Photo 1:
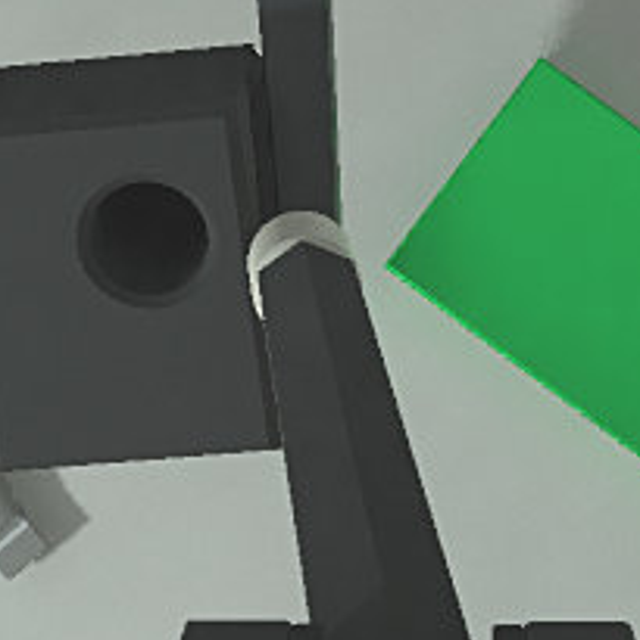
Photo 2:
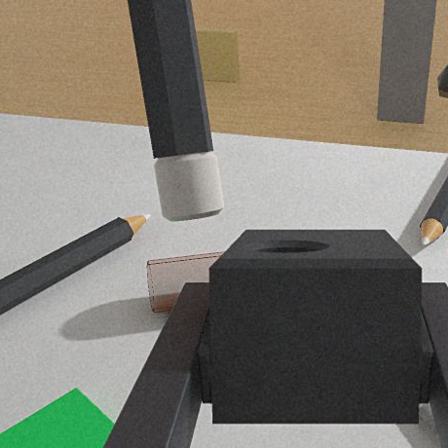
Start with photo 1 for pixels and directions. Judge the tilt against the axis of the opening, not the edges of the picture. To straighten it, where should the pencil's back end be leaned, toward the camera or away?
It should be leaned away from the camera.
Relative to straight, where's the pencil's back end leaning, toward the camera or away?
It's leaning toward the camera.
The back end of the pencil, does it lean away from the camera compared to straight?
No
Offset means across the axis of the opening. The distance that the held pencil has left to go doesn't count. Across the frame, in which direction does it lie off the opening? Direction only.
right
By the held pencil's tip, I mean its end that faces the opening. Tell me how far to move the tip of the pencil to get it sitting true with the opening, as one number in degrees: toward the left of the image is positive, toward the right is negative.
-6°
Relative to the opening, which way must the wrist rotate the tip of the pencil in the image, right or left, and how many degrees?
Right, 6 degrees
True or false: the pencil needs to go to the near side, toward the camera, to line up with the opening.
False
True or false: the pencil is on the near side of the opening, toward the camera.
True
